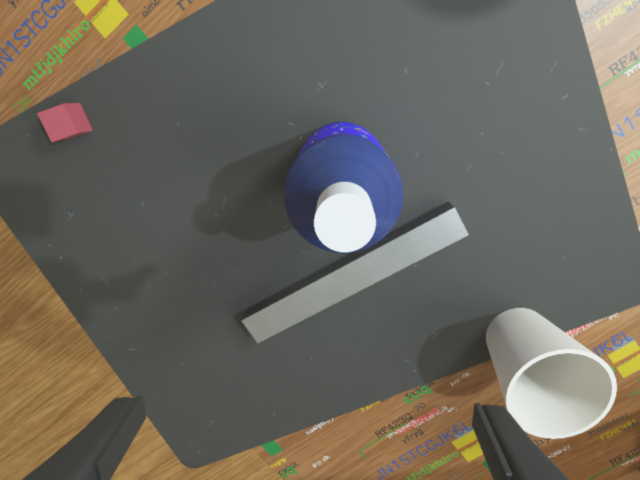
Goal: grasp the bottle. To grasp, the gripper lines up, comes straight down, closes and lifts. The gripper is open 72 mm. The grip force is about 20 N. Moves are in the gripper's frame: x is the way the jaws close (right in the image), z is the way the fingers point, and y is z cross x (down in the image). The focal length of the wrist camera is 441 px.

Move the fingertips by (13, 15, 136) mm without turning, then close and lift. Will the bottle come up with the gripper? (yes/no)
no

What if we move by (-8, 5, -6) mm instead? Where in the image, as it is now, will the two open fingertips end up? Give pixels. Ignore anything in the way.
(98, 445) and (438, 453)
